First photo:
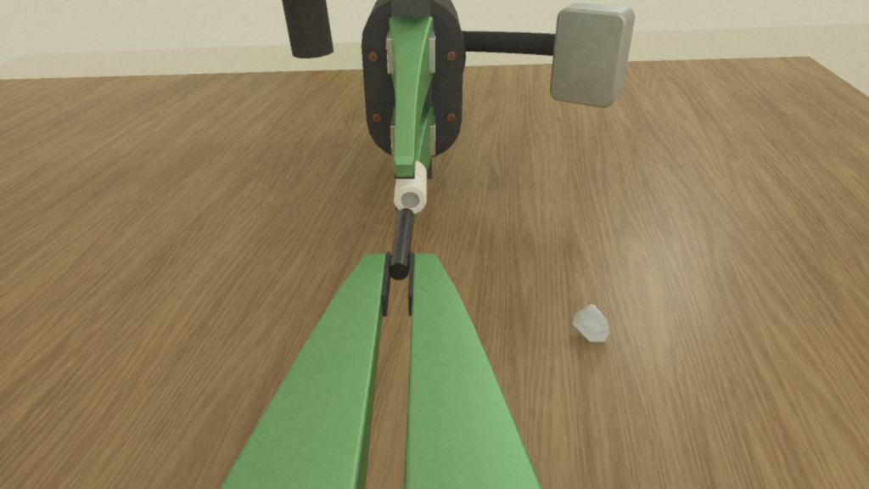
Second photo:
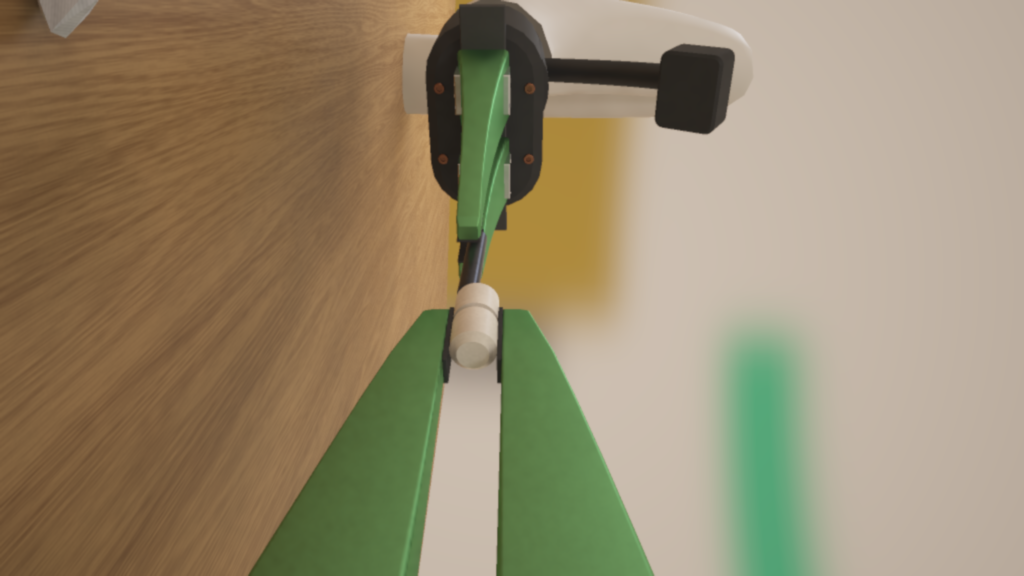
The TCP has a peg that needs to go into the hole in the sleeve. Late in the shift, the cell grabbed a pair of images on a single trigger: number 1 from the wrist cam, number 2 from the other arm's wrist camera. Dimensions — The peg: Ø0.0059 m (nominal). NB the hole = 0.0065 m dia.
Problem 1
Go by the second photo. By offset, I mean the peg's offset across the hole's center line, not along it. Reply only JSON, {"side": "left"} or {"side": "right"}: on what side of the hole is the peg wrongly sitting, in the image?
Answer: {"side": "left"}
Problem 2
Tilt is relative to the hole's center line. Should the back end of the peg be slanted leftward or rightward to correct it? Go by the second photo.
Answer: It should be slanted leftward.
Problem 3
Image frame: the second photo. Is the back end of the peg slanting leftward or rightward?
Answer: It slants rightward.
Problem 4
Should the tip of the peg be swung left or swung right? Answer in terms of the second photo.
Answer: It should be swung right.
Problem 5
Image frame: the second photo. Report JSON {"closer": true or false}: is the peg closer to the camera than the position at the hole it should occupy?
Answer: {"closer": false}
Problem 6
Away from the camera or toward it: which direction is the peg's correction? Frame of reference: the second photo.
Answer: Toward the camera.
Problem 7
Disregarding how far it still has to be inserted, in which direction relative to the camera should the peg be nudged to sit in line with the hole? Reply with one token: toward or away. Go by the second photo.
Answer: toward
